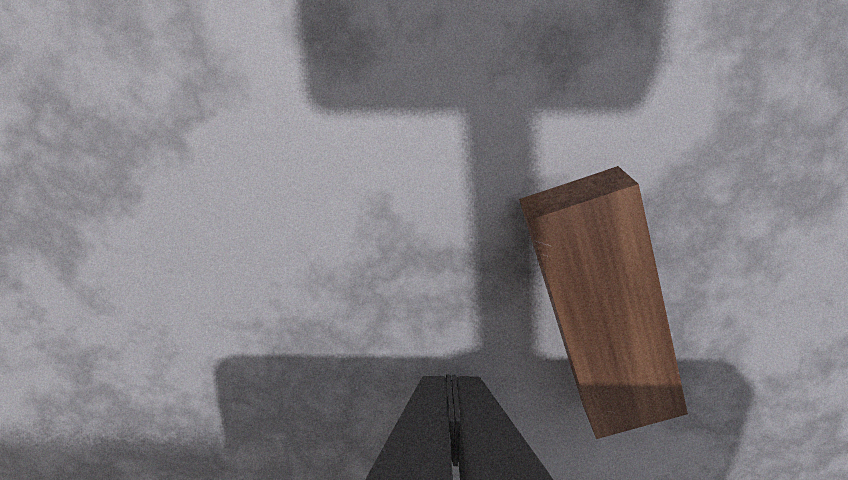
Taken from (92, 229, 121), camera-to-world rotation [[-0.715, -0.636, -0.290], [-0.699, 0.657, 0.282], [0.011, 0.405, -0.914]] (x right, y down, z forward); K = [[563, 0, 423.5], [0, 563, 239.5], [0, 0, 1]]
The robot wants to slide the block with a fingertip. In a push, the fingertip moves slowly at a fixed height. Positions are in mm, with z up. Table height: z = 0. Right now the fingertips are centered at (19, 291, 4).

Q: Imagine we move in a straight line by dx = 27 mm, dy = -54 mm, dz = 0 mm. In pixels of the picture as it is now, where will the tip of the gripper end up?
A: (540, 182)

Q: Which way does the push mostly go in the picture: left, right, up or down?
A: up

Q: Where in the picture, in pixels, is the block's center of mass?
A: (606, 310)

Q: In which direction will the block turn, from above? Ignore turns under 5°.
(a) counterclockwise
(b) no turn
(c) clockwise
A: c
